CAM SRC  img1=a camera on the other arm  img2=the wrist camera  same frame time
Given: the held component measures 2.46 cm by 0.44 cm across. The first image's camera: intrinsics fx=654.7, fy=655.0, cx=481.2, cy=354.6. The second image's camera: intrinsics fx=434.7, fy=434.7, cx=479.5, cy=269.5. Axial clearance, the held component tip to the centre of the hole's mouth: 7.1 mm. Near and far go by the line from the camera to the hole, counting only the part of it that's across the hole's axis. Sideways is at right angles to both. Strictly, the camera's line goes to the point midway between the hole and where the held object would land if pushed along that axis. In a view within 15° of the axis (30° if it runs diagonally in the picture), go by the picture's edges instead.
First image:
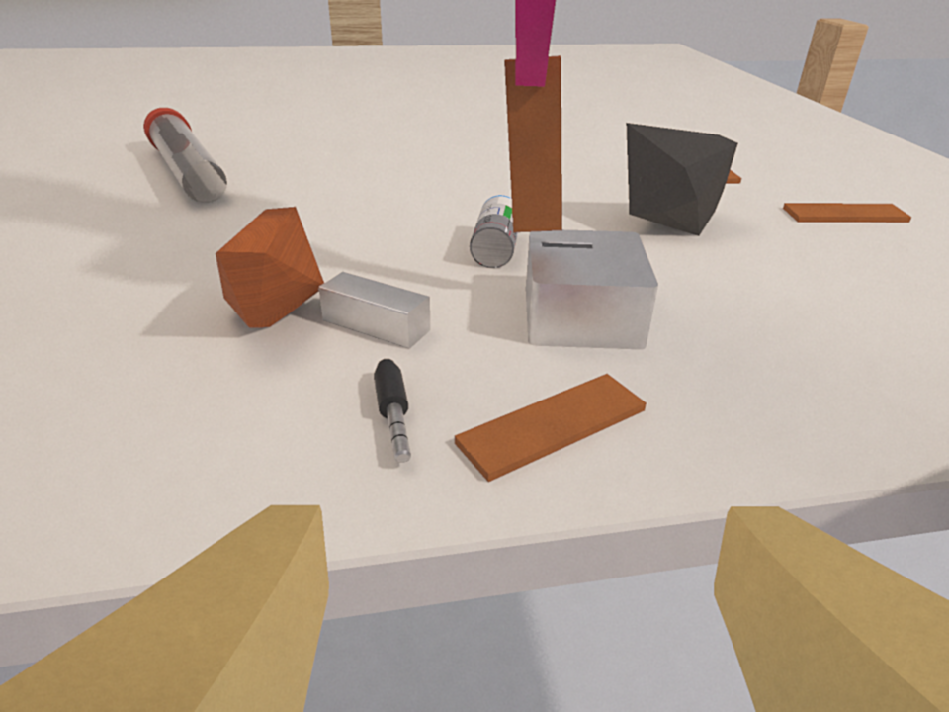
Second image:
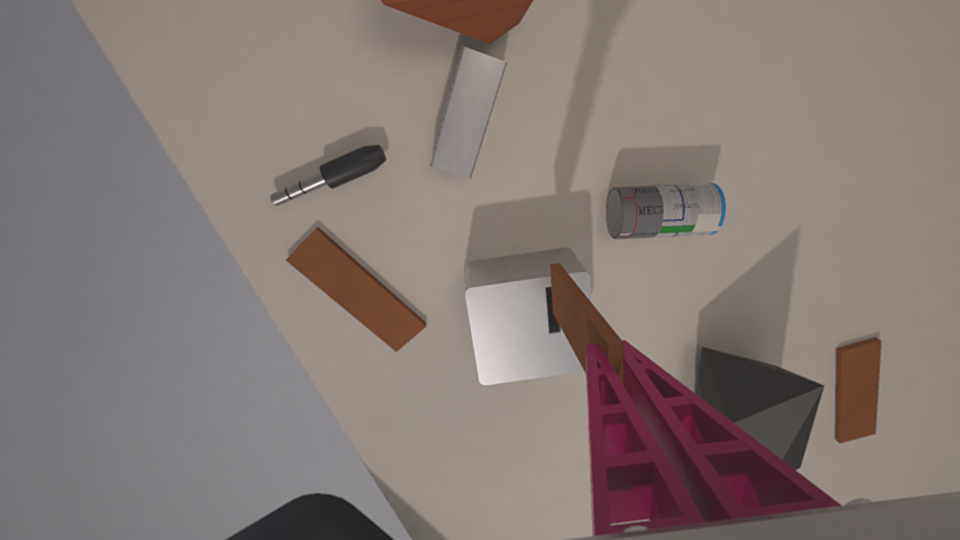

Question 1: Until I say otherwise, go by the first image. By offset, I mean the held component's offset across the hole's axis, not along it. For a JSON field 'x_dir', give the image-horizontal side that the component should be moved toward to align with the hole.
right
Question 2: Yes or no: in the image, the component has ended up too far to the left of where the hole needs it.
Yes
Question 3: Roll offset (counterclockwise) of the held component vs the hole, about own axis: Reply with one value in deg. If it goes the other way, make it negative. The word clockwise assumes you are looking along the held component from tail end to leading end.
-1.5
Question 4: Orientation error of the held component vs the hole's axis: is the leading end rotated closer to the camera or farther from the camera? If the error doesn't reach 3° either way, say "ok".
ok
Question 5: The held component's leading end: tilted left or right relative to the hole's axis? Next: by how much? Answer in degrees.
Right, 5.7°
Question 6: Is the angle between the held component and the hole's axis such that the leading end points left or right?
Right
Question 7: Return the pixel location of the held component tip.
(537, 230)
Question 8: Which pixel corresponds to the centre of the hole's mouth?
(566, 245)
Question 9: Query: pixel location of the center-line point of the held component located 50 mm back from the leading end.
(534, 128)
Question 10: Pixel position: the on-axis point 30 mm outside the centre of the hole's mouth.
(573, 187)
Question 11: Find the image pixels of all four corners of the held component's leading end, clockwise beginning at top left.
(513, 229), (562, 227), (562, 230), (513, 233)
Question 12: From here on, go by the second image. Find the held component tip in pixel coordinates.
(556, 288)
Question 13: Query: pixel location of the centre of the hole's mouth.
(553, 310)
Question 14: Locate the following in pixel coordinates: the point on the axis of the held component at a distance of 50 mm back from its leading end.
(587, 336)
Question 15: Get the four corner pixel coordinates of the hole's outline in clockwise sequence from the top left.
(545, 288), (557, 286), (560, 331), (549, 333)
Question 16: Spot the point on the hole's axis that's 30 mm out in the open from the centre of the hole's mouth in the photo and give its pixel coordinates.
(567, 343)
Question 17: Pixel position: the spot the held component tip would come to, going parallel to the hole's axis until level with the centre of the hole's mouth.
(553, 282)
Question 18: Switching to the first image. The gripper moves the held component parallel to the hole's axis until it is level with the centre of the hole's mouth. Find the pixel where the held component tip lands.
(536, 243)
